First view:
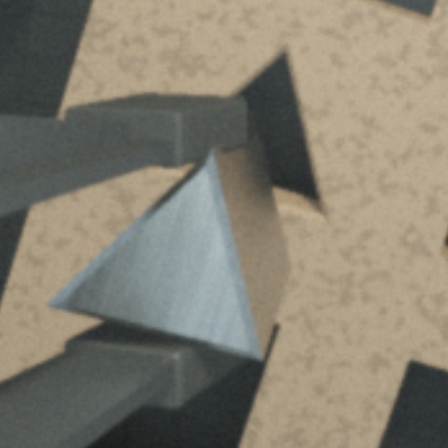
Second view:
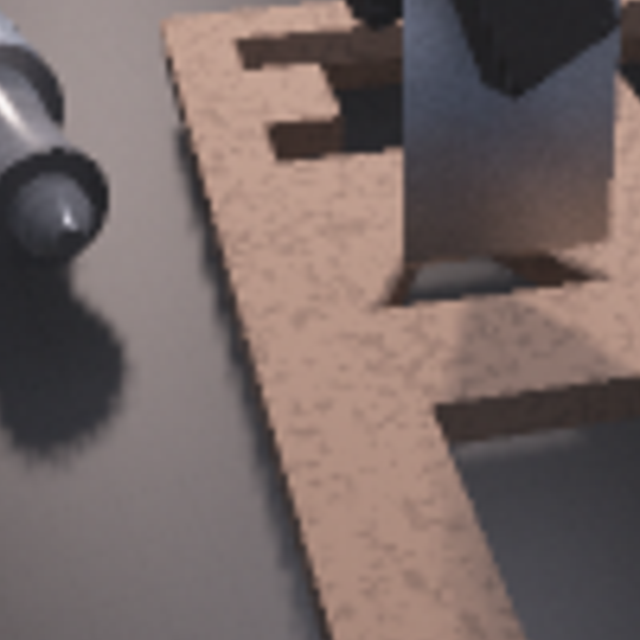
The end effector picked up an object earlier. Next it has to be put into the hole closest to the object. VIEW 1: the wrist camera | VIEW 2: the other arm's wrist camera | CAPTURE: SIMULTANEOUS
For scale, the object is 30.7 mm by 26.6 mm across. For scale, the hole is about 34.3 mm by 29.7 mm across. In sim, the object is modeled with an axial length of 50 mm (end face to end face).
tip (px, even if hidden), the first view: [226, 199]
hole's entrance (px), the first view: [254, 145]
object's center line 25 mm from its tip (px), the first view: [203, 230]
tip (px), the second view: [488, 235]
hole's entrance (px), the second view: [475, 255]
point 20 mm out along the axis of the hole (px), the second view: [481, 141]
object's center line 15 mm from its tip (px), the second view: [490, 138]
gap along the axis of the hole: 9.1 mm
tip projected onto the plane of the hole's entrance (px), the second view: [485, 286]
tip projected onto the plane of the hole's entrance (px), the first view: [237, 183]
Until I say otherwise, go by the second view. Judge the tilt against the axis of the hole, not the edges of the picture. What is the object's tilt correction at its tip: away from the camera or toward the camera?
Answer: The tip needs 9° away from the camera.
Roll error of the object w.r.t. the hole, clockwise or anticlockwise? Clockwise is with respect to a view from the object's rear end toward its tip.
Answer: anticlockwise
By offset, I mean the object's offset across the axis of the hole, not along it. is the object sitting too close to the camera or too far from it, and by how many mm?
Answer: too close to the camera, 8.3 mm
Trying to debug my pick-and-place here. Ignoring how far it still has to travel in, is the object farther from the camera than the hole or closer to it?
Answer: Closer
